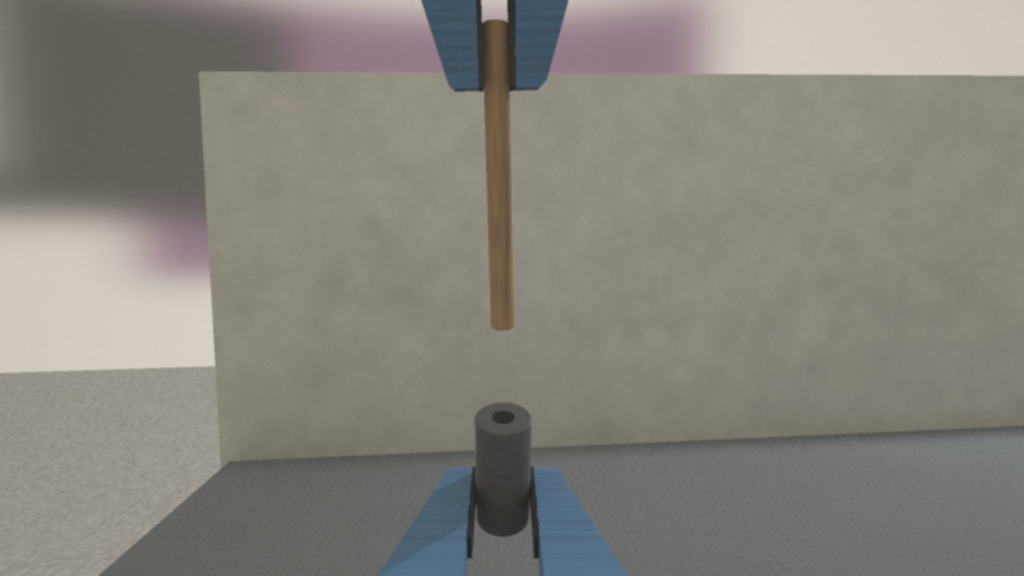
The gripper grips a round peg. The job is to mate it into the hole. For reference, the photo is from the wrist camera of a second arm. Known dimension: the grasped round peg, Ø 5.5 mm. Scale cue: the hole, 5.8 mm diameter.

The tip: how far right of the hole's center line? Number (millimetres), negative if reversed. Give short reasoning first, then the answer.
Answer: Tip at (502, 327), hole at (503, 417)
Gap along the axis ≈ 22.1 mm
Pushed straight in, it lands at (502, 407)
Its miss has a component of 0.9 px left
Scale that way ≈ 4.06 px/mm
Offset = 0.9 / 4.06 = 0.2 mm
Answer: -0.2

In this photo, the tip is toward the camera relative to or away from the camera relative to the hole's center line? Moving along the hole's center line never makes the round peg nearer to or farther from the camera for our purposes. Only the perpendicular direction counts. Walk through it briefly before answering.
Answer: Tip at (502, 327), hole at (503, 417)
Gap along the axis ≈ 22.1 mm
Pushed straight in, it lands at (502, 407)
Its miss has a component of 9.3 px away from the camera
Scale that way ≈ 2.31 px/mm
Offset = 9.3 / 2.31 = 4.0 mm
Answer: Away

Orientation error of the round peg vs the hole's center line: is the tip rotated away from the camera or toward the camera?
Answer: Toward

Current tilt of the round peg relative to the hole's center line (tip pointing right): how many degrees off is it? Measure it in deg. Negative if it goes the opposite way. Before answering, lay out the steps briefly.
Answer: Tip at (502, 327)
50 mm back along its center line: (497, 103)
If it were straight, that would be at (503, 102)
The difference has a component of 6.4 px left
At about 4.8 px/mm, that's 6.4 / 4.8 = 1.3 mm
Its tail end leans asin(1.3 / 50) = 1° that way, so its tip points right
Answer: +1

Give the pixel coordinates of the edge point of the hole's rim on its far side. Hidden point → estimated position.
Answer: (503, 410)

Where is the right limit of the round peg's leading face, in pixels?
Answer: (514, 327)

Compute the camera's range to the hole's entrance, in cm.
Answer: 13.1 cm

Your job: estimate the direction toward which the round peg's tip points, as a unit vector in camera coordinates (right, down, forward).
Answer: [0.02, 0.98, 0.22]

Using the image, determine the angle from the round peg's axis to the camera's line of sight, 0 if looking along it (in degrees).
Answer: 73°

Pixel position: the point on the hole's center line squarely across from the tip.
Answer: (503, 334)
